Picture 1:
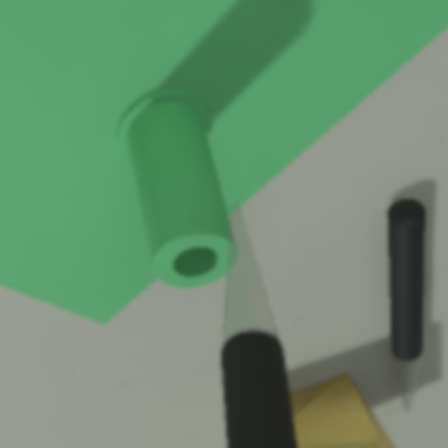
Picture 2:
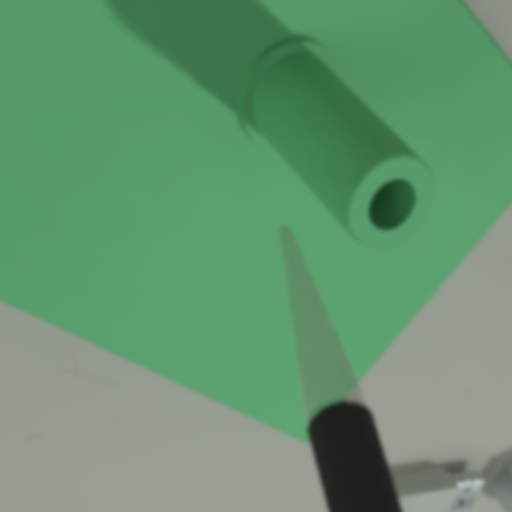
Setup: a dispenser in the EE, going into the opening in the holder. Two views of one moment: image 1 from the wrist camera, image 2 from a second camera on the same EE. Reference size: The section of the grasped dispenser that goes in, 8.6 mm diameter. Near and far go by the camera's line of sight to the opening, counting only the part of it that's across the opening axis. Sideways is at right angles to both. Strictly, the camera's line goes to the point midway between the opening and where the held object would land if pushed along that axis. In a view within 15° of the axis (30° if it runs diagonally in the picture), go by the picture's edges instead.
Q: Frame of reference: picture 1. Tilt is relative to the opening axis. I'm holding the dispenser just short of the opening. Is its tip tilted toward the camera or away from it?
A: Away from the camera.

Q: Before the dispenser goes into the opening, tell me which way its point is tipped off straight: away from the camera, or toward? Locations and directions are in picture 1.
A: Away

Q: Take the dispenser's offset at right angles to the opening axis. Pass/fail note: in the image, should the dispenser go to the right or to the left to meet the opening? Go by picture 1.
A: To the left

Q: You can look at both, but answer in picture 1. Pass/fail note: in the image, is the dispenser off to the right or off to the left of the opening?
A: Off to the right

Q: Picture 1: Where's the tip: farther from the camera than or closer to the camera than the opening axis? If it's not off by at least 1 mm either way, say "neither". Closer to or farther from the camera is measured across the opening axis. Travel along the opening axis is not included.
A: Closer

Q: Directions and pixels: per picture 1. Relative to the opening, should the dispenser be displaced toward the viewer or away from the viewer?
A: Away from the viewer
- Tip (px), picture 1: (236, 207)
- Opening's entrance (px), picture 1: (195, 262)
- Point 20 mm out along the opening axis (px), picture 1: (214, 342)
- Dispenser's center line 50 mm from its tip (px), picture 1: (258, 410)
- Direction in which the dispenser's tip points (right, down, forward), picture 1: [0.11, -0.67, 0.74]
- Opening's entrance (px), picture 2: (392, 205)
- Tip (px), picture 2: (284, 230)
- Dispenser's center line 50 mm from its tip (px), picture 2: (360, 495)
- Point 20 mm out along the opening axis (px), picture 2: (452, 269)
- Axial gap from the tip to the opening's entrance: 9.0 mm
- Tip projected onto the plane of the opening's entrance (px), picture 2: (260, 199)
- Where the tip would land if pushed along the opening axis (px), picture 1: (226, 171)

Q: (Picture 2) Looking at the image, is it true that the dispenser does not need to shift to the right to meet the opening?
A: No

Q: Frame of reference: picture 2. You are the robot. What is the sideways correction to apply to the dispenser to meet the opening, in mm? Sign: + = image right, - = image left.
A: +15.1 mm

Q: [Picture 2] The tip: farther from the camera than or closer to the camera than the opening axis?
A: Closer

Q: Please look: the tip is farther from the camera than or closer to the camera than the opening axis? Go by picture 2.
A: Closer
